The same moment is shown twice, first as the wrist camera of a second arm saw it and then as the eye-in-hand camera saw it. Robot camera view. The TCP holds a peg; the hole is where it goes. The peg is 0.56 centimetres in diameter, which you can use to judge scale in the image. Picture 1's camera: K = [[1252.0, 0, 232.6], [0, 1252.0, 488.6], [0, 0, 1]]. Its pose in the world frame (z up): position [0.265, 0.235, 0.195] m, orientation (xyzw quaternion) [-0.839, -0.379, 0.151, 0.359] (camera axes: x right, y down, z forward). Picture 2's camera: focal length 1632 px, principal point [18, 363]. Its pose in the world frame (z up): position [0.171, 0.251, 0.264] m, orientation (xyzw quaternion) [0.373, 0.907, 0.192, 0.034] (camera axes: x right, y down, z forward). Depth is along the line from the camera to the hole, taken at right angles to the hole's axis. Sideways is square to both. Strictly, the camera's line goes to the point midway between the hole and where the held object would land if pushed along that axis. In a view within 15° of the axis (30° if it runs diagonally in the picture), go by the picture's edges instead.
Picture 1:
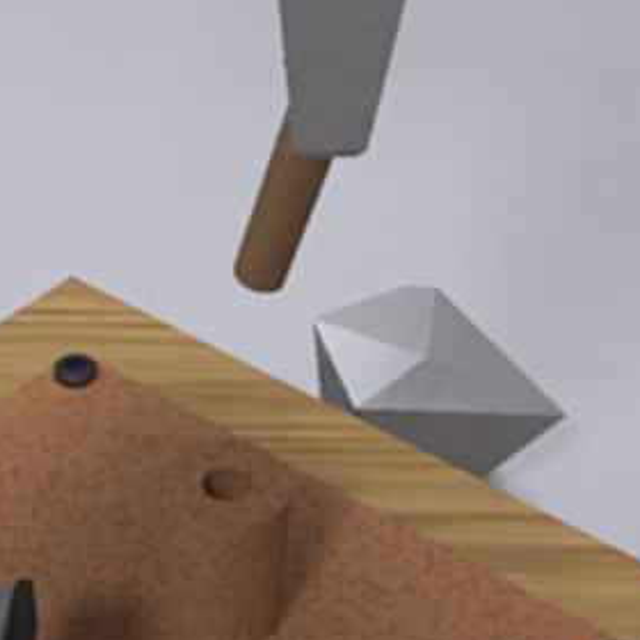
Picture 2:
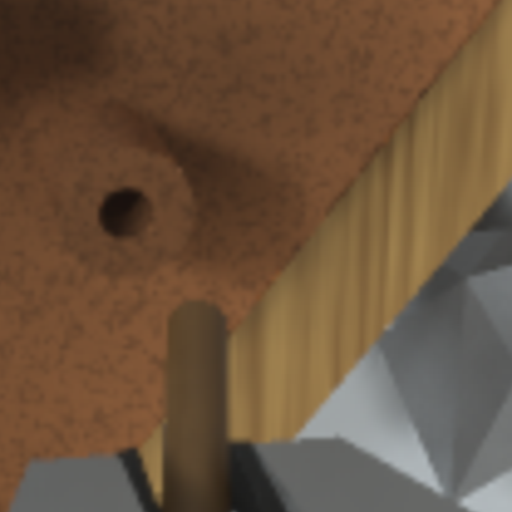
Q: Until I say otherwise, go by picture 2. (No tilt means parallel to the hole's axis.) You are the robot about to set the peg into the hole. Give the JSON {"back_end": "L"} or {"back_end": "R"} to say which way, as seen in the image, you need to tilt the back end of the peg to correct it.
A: {"back_end": "R"}
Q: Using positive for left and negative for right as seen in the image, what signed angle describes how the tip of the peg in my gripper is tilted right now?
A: -15°
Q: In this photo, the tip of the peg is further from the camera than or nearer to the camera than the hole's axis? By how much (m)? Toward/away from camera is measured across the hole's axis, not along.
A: 0.0038 m further
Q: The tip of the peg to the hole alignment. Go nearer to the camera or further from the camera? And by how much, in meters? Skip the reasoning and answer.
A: 0.0038 m nearer
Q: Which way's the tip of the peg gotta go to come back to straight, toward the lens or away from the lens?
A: Away
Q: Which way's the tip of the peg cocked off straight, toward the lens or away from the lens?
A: Toward
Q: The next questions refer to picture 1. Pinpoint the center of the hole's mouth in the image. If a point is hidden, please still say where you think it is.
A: [227, 482]
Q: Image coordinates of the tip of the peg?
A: [259, 273]
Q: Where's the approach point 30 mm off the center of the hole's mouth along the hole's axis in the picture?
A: [232, 263]
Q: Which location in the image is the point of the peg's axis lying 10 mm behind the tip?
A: [285, 200]
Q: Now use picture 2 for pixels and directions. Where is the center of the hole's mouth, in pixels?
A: [126, 214]
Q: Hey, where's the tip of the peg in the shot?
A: [197, 325]
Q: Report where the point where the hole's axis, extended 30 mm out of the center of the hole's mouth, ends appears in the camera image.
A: [173, 309]
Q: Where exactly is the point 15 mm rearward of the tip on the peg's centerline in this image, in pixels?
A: [196, 421]
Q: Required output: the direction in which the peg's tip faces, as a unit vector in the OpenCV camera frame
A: [0.09, -0.57, 0.81]
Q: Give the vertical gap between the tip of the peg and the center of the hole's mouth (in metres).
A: 0.0270
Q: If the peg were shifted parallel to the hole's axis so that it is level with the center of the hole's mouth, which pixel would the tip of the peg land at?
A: [152, 238]
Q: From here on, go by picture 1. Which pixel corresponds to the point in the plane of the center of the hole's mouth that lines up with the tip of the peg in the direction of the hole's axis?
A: [251, 466]
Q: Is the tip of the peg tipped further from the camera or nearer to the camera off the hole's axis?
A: Further
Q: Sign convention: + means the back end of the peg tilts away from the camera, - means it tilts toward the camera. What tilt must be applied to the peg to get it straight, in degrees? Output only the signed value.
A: +10
